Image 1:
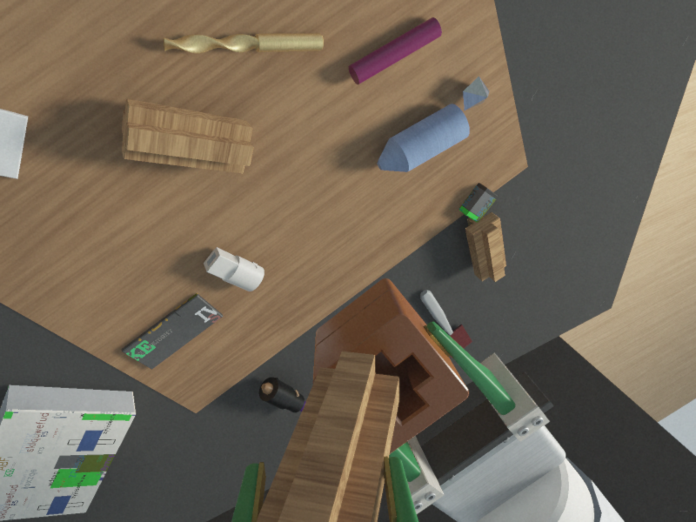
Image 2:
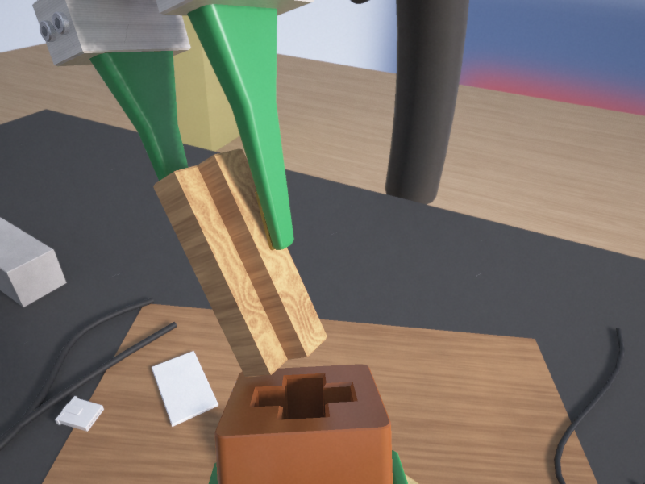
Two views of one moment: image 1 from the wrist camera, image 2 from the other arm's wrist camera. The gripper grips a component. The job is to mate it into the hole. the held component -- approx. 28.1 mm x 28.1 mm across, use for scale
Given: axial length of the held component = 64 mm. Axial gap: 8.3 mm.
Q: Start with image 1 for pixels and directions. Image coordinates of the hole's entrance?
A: (391, 388)
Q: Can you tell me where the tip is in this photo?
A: (359, 383)
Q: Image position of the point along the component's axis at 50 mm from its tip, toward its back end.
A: (321, 512)
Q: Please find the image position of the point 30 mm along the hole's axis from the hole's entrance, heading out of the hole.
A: (404, 435)
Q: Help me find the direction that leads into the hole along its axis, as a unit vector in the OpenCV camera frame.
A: [-0.04, -0.23, 0.97]
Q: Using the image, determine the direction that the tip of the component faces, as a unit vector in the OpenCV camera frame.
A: [0.22, -0.46, 0.86]
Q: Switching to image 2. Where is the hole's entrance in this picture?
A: (303, 393)
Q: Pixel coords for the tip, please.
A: (285, 352)
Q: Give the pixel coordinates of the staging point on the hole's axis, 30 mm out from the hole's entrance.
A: (299, 293)
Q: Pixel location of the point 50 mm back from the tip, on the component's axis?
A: (219, 211)
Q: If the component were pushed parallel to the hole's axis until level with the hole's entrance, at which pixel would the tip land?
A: (287, 377)
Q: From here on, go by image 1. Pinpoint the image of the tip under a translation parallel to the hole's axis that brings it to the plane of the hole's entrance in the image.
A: (358, 372)
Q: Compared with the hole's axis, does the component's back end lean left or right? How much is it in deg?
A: left, 18°
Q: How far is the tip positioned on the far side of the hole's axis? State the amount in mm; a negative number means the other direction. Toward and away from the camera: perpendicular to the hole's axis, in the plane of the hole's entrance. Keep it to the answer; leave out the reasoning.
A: -9.4
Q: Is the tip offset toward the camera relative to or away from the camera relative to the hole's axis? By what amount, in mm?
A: toward, 9.4 mm
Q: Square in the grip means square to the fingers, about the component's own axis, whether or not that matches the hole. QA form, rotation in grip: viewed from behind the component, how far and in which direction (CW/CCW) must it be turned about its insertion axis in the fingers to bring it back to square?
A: 2° CW
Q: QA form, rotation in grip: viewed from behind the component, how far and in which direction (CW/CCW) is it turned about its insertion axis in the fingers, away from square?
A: 2° CCW
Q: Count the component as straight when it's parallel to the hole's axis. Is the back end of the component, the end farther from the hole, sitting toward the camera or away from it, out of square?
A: Away from it
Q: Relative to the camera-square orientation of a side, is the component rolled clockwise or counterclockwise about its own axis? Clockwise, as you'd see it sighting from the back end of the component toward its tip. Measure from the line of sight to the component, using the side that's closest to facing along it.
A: counterclockwise
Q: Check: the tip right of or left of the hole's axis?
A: left
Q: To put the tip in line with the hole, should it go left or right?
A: right
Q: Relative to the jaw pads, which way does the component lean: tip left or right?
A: right
